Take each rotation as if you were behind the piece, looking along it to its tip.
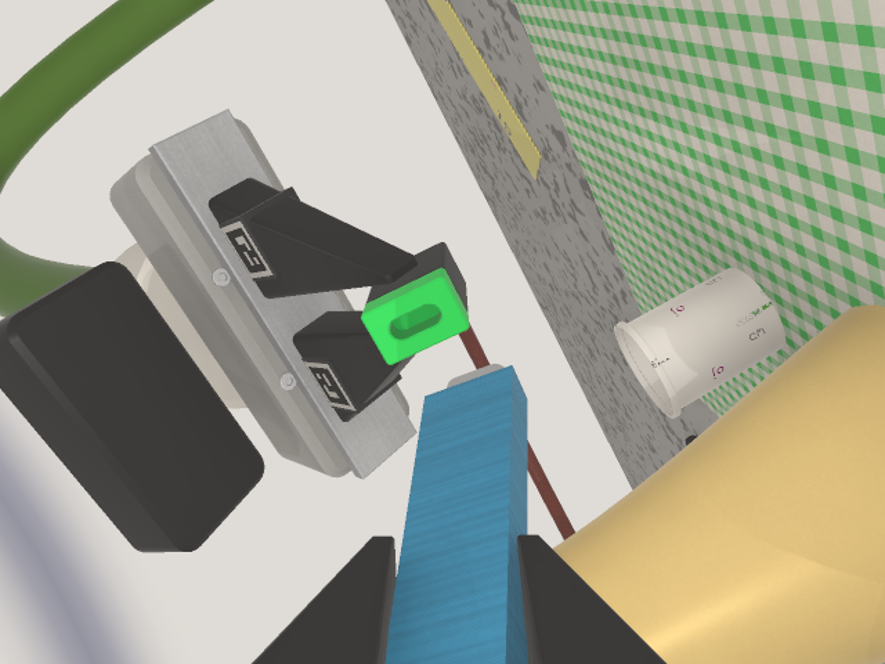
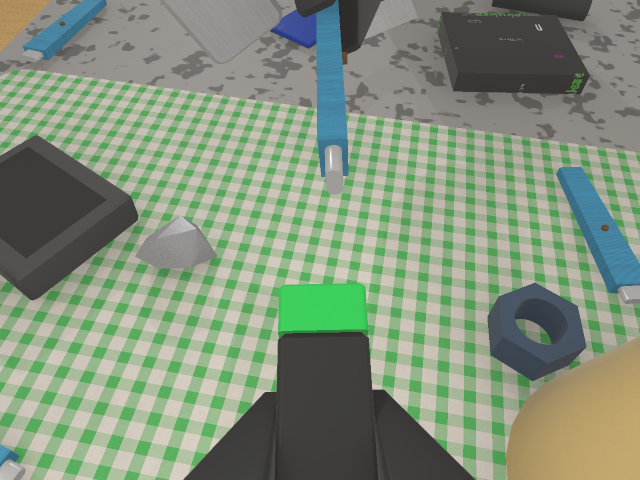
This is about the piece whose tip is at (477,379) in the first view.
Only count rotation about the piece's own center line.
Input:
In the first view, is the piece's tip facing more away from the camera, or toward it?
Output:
away
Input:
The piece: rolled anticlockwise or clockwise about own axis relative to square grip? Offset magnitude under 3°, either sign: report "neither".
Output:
anticlockwise
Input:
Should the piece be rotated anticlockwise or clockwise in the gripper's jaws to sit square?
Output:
clockwise
